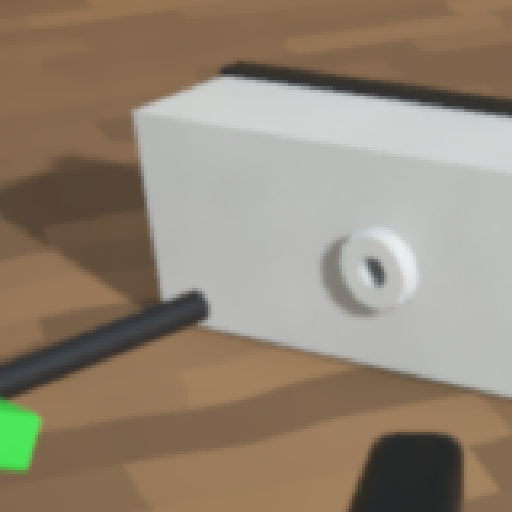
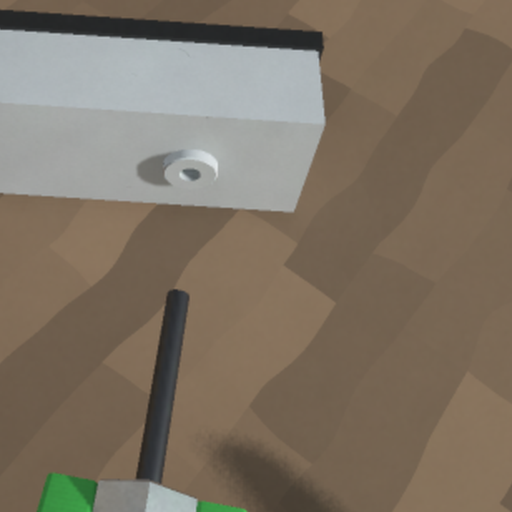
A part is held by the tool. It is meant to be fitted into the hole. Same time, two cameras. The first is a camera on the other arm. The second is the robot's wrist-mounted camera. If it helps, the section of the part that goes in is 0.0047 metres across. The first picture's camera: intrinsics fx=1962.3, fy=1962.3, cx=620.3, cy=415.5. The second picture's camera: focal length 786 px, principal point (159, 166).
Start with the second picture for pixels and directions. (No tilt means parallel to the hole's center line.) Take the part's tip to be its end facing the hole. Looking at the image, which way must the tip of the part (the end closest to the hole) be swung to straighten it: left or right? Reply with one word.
left

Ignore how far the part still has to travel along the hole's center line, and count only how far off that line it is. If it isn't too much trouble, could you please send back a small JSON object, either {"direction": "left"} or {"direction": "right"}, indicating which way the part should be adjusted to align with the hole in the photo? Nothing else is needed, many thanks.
{"direction": "right"}

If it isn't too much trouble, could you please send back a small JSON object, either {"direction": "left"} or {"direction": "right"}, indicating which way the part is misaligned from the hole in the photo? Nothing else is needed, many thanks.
{"direction": "left"}

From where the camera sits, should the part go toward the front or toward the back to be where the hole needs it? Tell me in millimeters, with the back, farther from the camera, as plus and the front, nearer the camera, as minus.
+7.6 mm

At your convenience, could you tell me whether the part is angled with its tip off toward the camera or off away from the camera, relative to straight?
Away

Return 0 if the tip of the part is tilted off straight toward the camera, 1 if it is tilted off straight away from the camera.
1
